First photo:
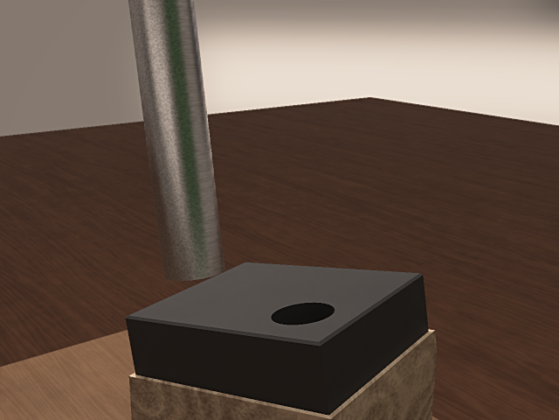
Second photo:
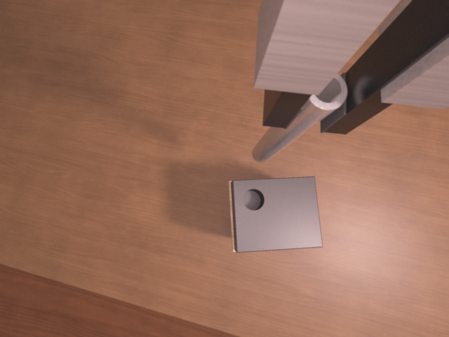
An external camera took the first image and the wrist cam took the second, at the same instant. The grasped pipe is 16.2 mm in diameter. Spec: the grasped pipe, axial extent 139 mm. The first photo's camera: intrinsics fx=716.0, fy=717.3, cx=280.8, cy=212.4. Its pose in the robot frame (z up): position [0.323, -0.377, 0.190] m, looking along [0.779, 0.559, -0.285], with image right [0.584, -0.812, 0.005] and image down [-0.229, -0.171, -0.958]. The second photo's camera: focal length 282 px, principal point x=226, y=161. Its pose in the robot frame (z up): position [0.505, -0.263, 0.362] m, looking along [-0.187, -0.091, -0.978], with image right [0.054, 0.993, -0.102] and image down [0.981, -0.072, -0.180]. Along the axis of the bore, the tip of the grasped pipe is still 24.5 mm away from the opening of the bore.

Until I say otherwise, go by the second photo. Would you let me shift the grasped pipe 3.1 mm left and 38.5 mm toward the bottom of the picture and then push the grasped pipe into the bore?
No. Tilt the grasped pipe's back end 2° toward the top of the picture, pivoting on its leading end. Then make that move, and push it straight in.
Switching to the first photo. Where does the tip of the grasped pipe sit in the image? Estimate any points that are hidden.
x=194, y=272
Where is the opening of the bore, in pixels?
x=302, y=313
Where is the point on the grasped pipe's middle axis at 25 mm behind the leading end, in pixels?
x=183, y=179
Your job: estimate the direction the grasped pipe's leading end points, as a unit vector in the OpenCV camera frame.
[0.10, 0.98, 0.16]
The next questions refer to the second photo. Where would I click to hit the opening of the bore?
x=253, y=199
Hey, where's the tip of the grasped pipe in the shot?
x=261, y=153
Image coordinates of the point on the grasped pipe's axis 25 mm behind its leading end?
x=266, y=147
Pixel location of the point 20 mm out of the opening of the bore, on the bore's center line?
x=257, y=198
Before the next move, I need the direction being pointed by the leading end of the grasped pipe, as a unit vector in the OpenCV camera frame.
[-0.06, 0.15, 0.99]
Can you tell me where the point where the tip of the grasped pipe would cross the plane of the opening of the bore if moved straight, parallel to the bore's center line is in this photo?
x=256, y=158
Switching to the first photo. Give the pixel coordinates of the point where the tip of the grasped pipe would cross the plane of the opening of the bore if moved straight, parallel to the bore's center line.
x=208, y=359
